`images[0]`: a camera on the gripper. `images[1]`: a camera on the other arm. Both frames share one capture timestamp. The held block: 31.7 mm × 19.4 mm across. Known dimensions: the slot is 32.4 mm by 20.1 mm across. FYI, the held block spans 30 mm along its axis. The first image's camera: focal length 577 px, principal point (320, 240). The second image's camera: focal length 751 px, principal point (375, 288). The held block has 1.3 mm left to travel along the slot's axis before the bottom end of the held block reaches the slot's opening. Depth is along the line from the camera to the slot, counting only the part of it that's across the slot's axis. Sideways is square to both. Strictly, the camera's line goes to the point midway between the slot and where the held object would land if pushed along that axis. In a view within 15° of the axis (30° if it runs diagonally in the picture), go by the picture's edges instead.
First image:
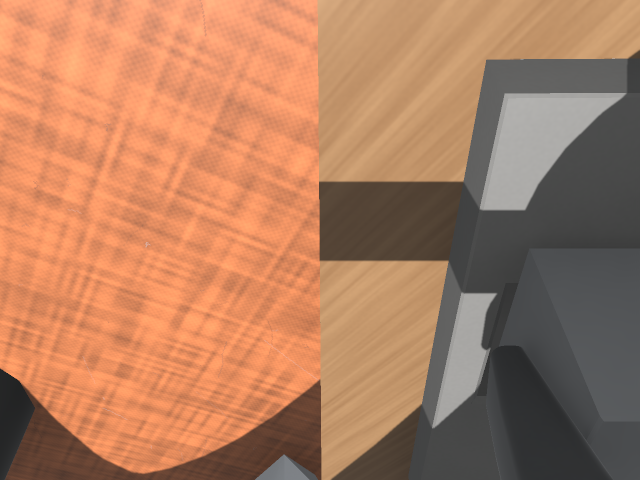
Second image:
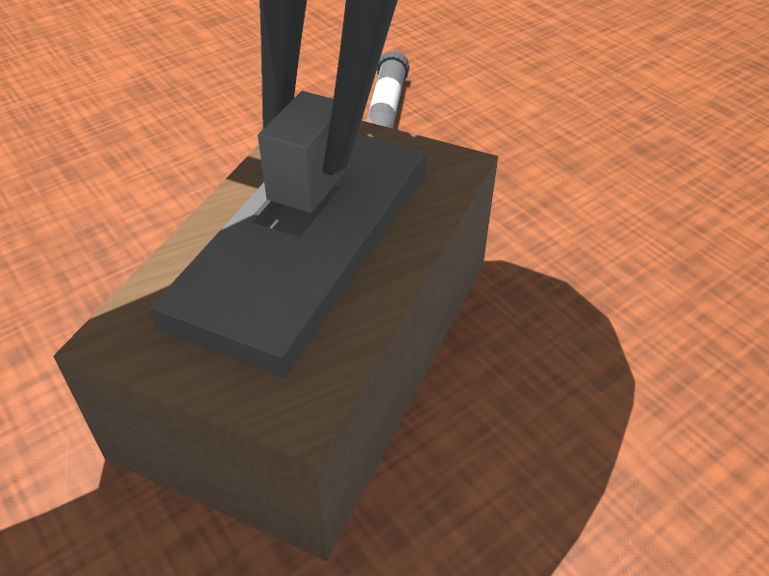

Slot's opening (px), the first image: (547, 349)
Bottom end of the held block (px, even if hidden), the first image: (563, 316)
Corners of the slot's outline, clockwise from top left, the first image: (511, 287), (631, 287), (576, 400), (477, 400)
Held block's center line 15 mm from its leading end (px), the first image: (595, 389)
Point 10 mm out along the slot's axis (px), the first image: (564, 395)
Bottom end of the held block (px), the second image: (309, 183)
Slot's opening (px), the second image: (296, 201)
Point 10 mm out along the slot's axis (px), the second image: (294, 181)
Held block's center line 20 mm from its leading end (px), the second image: (305, 140)
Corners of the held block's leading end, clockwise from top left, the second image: (307, 156), (348, 167), (311, 213), (268, 199)
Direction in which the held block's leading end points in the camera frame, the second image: [0.01, 0.69, 0.72]
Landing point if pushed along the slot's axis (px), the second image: (309, 186)
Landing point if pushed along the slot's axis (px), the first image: (561, 310)

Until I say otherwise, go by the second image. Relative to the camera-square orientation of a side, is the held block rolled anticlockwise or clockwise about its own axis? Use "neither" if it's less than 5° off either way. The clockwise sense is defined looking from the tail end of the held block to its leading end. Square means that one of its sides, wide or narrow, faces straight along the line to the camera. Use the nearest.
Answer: Clockwise

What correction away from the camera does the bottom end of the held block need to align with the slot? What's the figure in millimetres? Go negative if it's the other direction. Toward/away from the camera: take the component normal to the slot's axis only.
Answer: -9

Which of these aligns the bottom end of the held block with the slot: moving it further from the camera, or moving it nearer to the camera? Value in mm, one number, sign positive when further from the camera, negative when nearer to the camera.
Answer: -9

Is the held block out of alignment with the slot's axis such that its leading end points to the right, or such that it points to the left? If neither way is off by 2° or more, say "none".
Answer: none

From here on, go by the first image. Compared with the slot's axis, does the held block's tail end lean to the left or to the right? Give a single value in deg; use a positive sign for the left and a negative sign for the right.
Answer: 0
